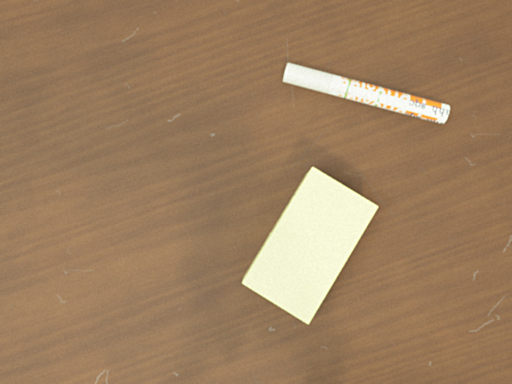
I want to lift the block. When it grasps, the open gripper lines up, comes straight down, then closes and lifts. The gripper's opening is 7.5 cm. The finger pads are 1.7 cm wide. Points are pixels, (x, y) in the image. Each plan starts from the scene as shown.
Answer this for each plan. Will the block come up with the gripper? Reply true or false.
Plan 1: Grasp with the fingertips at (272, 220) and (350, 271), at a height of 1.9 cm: true
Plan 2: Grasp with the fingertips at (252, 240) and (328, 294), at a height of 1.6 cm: true
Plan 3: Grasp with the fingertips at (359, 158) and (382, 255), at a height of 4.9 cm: false
